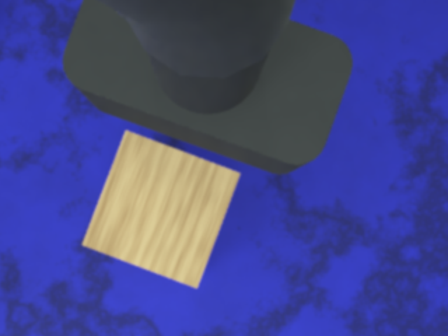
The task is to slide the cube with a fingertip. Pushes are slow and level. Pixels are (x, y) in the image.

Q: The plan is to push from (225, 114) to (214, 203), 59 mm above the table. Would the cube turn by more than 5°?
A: Yes
